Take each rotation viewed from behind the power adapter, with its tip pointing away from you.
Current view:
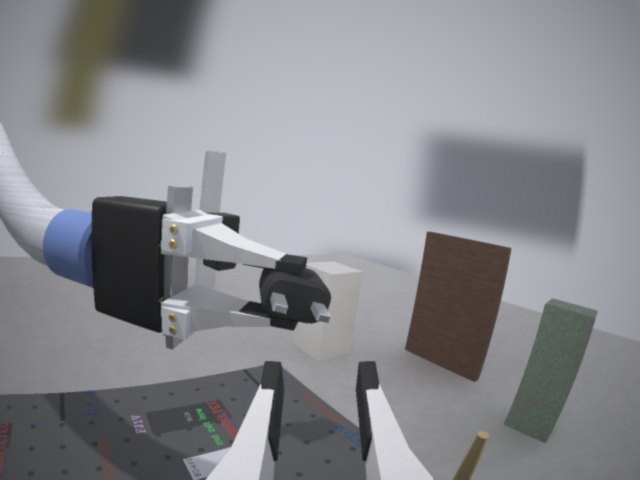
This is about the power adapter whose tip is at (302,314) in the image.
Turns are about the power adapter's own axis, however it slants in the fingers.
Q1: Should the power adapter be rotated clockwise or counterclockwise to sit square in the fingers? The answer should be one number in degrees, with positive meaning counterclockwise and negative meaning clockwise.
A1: -11
